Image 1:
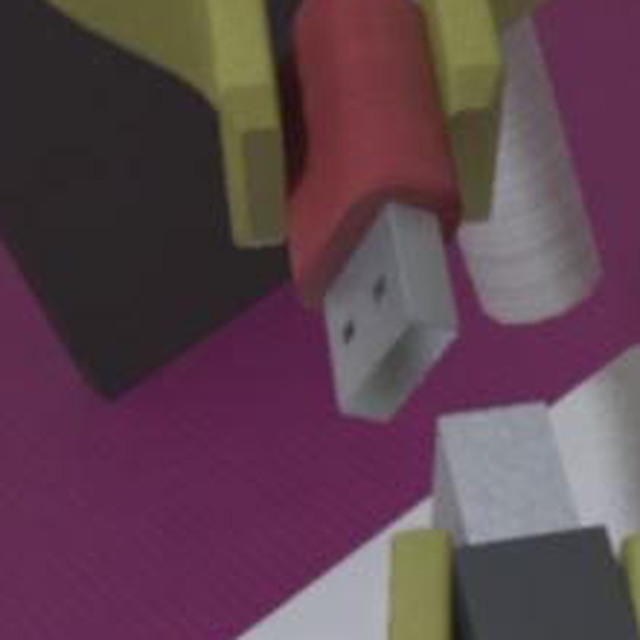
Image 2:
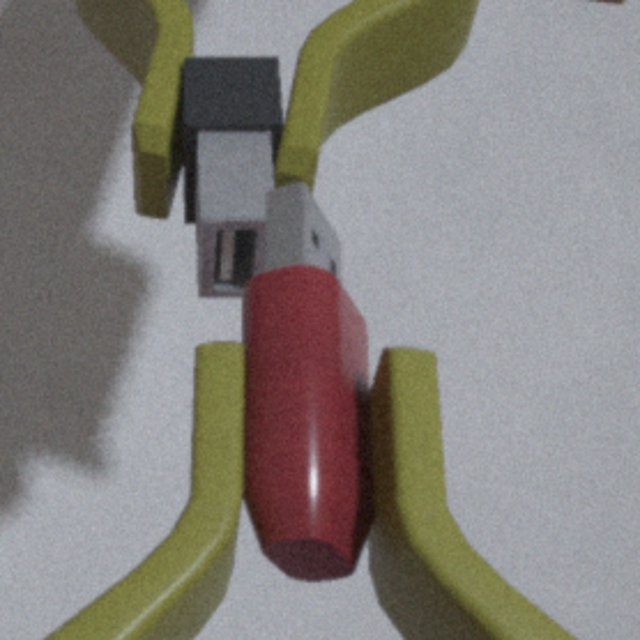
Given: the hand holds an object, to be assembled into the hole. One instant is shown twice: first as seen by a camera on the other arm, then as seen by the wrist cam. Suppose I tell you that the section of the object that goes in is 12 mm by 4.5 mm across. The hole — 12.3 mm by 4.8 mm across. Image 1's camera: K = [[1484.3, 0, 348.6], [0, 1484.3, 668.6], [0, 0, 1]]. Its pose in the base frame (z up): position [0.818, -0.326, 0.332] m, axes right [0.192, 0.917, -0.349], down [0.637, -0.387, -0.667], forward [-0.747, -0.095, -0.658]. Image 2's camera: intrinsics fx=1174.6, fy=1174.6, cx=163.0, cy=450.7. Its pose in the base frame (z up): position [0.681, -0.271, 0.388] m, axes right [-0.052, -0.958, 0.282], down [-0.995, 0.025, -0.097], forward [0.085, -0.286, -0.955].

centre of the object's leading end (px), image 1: (398, 373)
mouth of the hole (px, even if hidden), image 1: (483, 464)
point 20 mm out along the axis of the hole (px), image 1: (437, 283)
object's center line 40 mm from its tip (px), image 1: (339, 22)
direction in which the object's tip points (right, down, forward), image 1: [0.12, 0.88, -0.45]
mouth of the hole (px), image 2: (234, 261)
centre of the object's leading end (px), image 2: (304, 216)
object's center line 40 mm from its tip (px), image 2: (309, 551)
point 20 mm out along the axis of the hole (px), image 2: (241, 406)
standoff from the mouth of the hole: 2.2 mm
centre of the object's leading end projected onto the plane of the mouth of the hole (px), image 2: (303, 201)
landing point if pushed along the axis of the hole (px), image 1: (403, 396)
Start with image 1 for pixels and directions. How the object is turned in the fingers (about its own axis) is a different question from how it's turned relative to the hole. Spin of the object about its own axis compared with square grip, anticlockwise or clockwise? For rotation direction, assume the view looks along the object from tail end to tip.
anticlockwise
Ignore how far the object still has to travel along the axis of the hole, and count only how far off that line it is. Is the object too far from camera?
No
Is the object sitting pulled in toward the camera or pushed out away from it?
Pulled in toward the camera, 12.2 mm.
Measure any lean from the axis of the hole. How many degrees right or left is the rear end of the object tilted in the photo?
3° right.
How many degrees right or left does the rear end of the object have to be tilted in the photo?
3° left.
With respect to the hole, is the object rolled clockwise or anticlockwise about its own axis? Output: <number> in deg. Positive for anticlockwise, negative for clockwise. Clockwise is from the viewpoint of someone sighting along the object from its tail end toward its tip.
+27
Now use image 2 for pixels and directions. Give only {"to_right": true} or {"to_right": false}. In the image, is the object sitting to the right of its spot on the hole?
{"to_right": true}
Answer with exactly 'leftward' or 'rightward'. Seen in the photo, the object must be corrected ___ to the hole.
leftward
